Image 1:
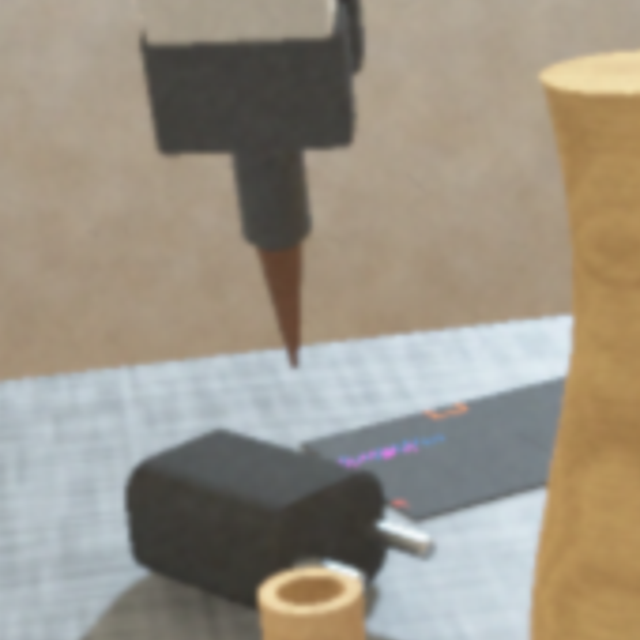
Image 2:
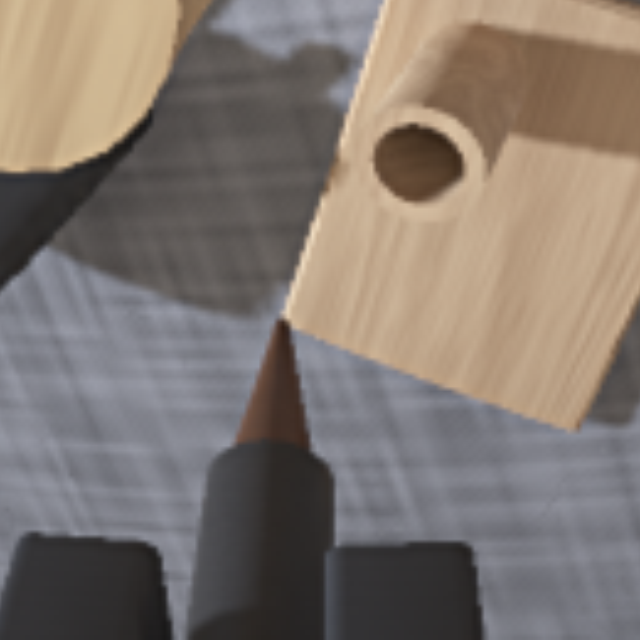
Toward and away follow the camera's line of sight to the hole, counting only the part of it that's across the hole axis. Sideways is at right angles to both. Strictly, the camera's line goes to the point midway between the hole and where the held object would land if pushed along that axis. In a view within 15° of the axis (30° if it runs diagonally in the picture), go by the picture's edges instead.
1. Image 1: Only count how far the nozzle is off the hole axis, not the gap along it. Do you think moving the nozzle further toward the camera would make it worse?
No
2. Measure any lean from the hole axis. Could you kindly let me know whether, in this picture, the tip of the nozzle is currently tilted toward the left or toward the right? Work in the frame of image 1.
The tip is tilted toward the right.
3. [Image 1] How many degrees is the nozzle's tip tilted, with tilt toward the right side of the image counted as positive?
2°
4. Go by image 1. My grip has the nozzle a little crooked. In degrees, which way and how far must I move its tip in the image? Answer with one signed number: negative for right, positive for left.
2°
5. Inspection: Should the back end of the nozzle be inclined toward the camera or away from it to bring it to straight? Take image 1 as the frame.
The back end should be inclined 18° away from the camera.
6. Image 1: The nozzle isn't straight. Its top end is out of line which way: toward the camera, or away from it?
toward
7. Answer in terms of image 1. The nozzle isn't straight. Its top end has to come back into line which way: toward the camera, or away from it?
away
